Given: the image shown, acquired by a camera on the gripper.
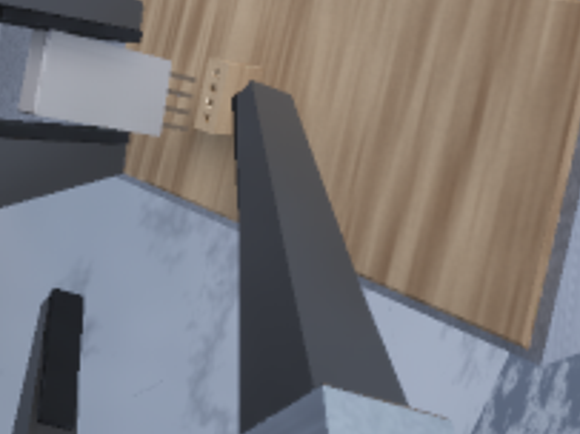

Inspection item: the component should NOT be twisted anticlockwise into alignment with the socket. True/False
True
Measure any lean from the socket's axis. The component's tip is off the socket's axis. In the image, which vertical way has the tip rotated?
Down
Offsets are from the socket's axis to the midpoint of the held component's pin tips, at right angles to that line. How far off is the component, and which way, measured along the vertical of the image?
1.8 mm toward the bottom
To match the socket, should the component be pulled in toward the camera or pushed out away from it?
Pushed out
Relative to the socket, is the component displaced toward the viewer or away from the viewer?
Toward the viewer
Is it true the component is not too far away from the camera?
Yes
